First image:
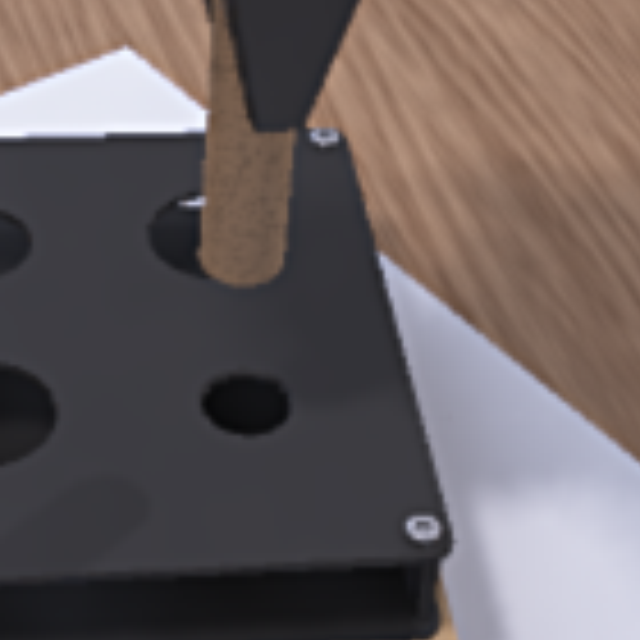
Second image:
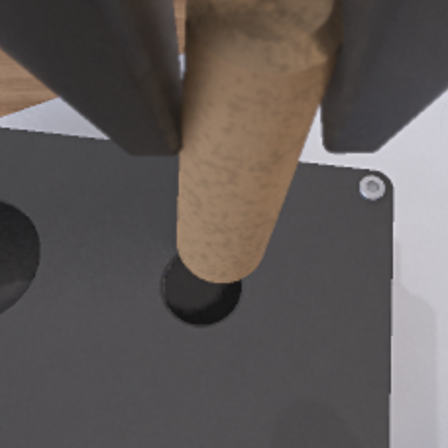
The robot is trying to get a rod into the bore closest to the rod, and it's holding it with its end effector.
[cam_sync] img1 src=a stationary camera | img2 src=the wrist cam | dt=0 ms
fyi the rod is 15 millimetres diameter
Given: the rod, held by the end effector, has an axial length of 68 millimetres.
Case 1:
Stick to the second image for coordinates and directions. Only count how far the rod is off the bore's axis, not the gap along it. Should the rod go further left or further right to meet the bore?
left
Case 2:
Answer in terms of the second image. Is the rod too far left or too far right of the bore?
right
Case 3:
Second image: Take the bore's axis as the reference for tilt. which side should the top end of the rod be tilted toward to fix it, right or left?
left
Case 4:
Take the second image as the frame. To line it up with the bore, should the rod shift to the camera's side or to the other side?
the other side
